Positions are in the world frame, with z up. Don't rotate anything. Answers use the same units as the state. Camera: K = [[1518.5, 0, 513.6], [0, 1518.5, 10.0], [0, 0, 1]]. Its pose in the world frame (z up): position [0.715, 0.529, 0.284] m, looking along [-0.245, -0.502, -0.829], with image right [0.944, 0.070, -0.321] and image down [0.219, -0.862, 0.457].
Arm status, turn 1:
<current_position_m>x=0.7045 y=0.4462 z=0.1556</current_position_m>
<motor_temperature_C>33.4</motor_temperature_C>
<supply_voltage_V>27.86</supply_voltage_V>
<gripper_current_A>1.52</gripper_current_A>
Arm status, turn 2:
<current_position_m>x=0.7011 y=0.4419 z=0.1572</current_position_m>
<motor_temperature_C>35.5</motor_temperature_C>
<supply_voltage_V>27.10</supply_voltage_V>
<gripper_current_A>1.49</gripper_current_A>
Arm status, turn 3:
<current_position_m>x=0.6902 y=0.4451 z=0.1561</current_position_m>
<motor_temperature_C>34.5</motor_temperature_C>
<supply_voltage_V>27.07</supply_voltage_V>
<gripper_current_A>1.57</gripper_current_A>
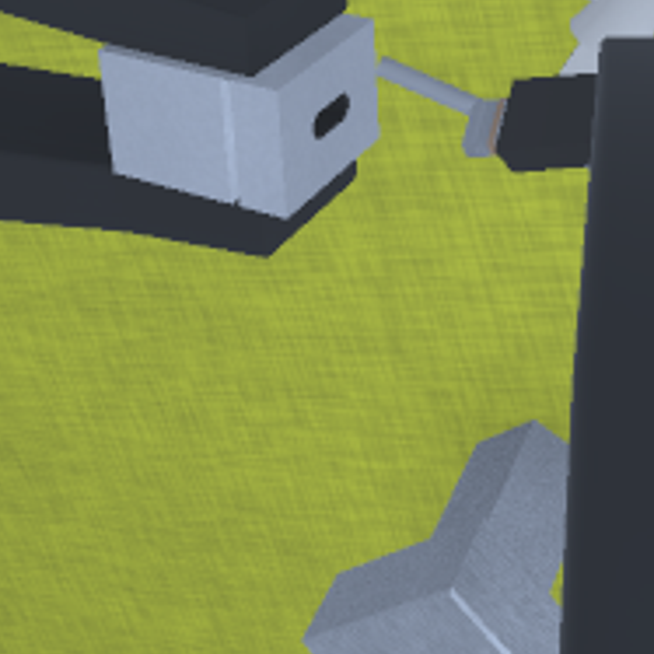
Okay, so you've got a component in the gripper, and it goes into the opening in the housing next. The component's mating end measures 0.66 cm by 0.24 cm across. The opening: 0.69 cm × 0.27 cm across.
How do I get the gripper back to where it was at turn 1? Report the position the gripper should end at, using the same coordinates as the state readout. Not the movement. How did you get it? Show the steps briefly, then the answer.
Now at x=0.6902 y=0.4451 z=0.1561
Move by x=0.0143 y=0.0011 z=-0.0005
x: 0.6902 + 0.0143 = 0.7045
y: 0.4451 + 0.0011 = 0.4462
z: 0.1561 - 0.0005 = 0.1556
=> x=0.7045 y=0.4462 z=0.1556
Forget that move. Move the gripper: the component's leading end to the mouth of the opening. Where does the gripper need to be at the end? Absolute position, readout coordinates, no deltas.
x=0.6739 y=0.4419 z=0.1558
